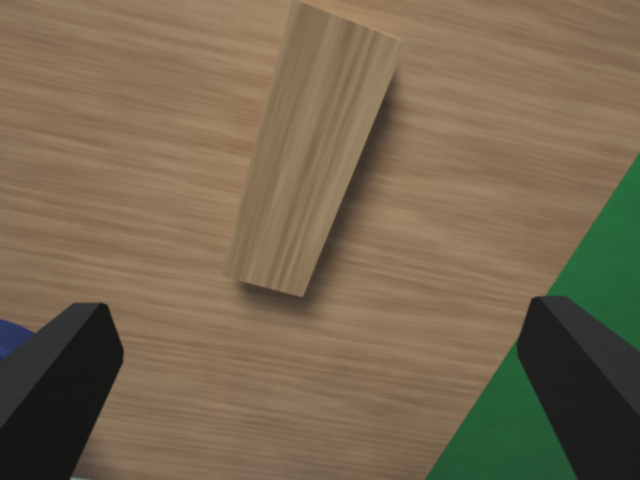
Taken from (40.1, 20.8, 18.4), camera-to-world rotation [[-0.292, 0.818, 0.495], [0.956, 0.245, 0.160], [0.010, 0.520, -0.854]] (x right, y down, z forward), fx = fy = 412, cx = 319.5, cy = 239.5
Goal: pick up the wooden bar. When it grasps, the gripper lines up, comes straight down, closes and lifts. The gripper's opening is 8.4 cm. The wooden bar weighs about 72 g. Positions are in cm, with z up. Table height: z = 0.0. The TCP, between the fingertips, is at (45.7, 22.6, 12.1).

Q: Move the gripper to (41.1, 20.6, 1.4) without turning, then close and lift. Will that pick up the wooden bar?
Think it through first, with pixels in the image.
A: Open fingertips: (186, 21) and (416, 18)
Their height above the table: 1.4 cm
Way in: clear.
The fingers overlap it by 1.0 cm from their tips.
Width at the pads: 4.3 cm
Once gripped, the pads press on it about 5° from head-on.
Weight: about 72 g
Center of mass: (299, 166), 5.8 cm horizontally from the middle of where it's gripped
The pads can hold that.
Answer: Yes

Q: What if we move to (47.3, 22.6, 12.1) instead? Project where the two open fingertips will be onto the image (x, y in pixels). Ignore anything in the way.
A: (112, 377) and (486, 371)

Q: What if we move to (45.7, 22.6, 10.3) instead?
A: (146, 276) and (492, 271)
